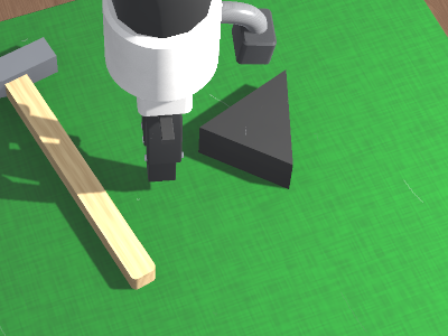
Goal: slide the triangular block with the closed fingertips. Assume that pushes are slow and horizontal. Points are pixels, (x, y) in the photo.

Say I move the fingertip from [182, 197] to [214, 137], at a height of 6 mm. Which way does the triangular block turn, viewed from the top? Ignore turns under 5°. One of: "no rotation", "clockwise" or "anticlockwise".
clockwise
